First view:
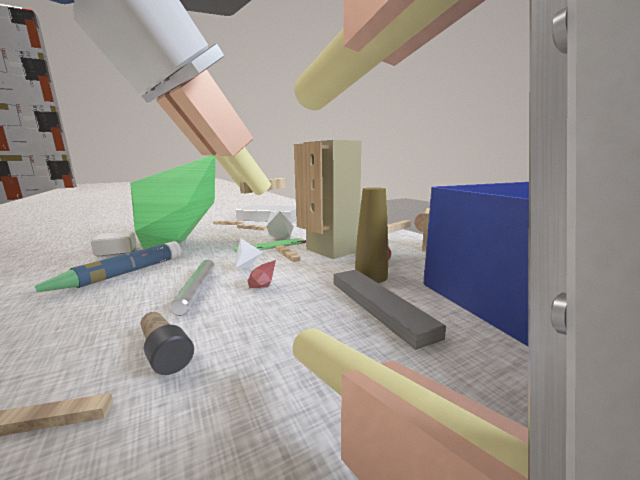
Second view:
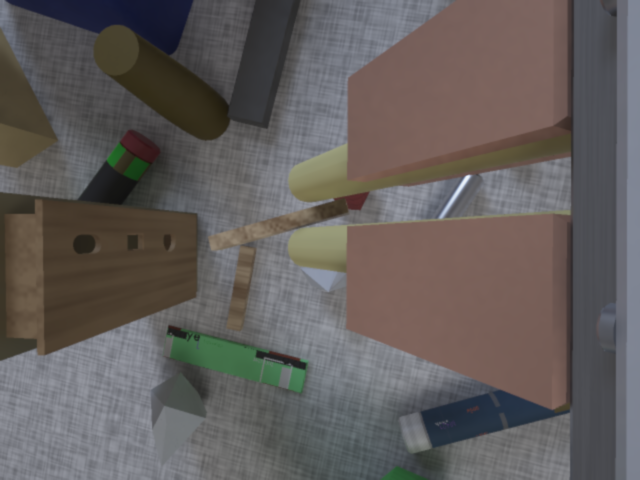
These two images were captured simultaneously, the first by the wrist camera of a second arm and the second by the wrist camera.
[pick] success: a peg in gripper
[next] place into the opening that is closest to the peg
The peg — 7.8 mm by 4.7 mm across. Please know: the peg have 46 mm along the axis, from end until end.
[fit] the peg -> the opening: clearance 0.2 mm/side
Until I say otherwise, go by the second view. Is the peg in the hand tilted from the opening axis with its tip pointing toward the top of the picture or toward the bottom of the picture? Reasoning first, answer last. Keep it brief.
Tip at [214, 243]
30 mm back along its center line: [300, 219]
If it were straight, that would be at [303, 244]
The difference has a component of 24.9 px toward the top of the picture
At about 3.11 px/mm, that's 24.9 / 3.11 = 8.0 mm
Its tail end leans asin(8.0 / 30) = 15° that way, so its tip points toward the bottom of the picture
=> Down
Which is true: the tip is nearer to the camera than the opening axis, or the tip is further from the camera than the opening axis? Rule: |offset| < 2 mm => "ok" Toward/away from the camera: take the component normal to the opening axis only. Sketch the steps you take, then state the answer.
The second view: tip at [214, 243], opening at [135, 242]
The first view: tip at [283, 182], opening at [312, 184]
Let g be the gap along the axis, d the offset away from the second view's camera, and s the offset downward in the second view
s ≈ 0.2 mm
In the second view it looks 23.2 mm out along the axis: 0.82 g + 0.57 d = 23.2
In the first view it looks -3.2 mm across the axis (down is positive): 0.99 d - 0.14 s = -3.2
Solving: g = 30.5 mm, d = -3.2 mm
=> Nearer
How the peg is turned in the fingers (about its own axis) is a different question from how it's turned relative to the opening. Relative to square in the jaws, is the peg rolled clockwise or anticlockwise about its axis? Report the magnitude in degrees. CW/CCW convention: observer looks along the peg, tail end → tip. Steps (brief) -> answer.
Across its tip, its midline runs from [213, 236] to [216, 250]
Square in the fingers, that would run from [212, 236] to [216, 250]
So it's rolled about 0°
=> 0°
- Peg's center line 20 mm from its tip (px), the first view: [267, 185]
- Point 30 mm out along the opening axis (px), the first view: [284, 186]
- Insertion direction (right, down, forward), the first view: [0.77, -0.18, 0.61]
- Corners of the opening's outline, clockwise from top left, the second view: [128, 234], [143, 234], [143, 248], [128, 250]
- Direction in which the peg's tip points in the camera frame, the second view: [-0.96, 0.26, 0.12]
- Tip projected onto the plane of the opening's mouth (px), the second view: [129, 242]
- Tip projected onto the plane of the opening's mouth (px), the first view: [312, 180]
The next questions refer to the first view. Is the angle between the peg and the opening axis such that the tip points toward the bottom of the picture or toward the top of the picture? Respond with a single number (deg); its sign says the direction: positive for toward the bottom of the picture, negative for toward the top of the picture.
-2
